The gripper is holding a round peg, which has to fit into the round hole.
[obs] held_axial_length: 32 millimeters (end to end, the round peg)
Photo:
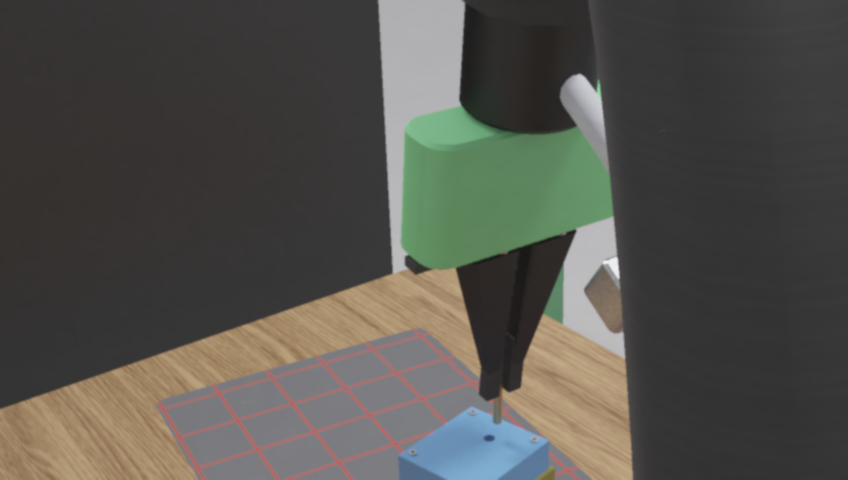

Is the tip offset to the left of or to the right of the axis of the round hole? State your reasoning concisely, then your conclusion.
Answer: Tip at (497,422), round hole at (489,438)
Gap along the axis ≈ 10.5 mm
Pushed straight in, it lands at (497,439)
Its miss has a component of 8.4 px to the right
Scale that way ≈ 1.89 px/mm
Offset = 8.4 / 1.89 = 4.4 mm
So: right
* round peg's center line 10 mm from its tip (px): (497,406)
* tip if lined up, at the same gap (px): (488,421)
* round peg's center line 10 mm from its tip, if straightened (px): (497,406)
